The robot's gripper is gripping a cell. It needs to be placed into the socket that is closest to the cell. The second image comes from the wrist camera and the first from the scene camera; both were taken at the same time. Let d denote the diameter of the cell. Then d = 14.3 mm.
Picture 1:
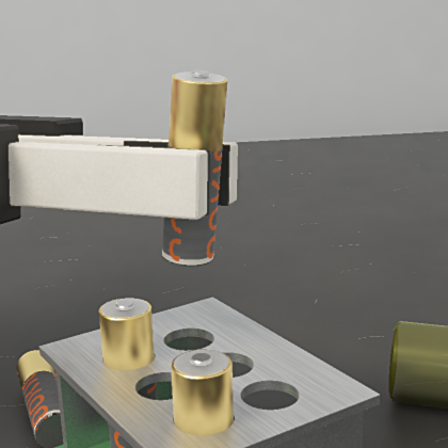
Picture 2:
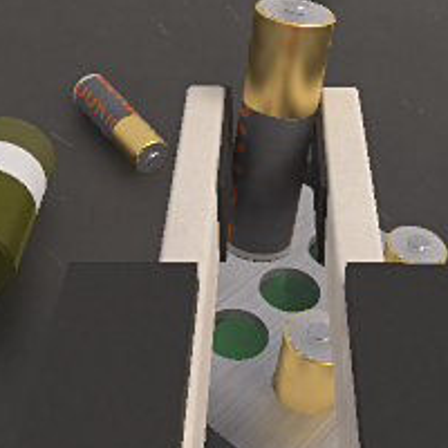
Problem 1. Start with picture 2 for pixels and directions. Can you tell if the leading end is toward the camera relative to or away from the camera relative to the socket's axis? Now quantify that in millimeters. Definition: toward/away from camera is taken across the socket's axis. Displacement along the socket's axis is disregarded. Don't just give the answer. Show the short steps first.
Picture 2: leading end at (255, 242), socket at (235, 333)
Picture 1: leading end at (187, 256), socket at (188, 339)
Let g be the gap along the axis, d the offset away from picture 2's camera, and s the offset to the right in picture 2
s ≈ 0.6 mm
In picture 2 it looks 18.3 mm out along the axis: 0.68 g + 0.73 d = 18.3
In picture 1 it looks 22.6 mm out along the axis: 0.9 g - 0.2 d - 0.39 s = 22.6
Solving: g = 25.6 mm, d = 1.2 mm
Answer: 1.2 mm away
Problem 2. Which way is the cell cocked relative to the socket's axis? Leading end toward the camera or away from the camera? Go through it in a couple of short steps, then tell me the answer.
If it were straight, the cell would be seen about 49° from end-on
It's seen about 56° from end-on
Its tail end leans 56 - 49 = 7° away from the camera, so its leading end points toward the camera
Answer: Toward
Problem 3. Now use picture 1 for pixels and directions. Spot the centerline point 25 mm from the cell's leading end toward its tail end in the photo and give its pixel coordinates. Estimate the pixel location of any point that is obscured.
(193, 170)
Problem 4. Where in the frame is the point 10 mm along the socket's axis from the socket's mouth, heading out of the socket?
(187, 307)
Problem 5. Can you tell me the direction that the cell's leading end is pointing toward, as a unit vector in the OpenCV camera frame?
[-0.06, 0.93, 0.37]
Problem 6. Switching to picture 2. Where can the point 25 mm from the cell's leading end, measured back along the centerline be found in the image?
(274, 133)
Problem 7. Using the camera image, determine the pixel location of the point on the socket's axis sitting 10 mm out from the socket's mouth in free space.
(241, 300)
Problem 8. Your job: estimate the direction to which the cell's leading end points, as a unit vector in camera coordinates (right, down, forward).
[-0.16, 0.88, 0.44]
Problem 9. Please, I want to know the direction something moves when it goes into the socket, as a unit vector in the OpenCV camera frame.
[-0.16, 0.82, 0.54]
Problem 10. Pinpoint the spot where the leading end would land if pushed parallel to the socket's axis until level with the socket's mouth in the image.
(239, 330)
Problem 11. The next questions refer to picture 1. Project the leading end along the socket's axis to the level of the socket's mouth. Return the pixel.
(191, 340)
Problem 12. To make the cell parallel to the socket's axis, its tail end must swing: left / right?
Left
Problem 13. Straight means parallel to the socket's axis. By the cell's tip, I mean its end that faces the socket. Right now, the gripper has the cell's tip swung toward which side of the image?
Left
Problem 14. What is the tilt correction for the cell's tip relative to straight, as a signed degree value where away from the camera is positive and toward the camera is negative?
-2°
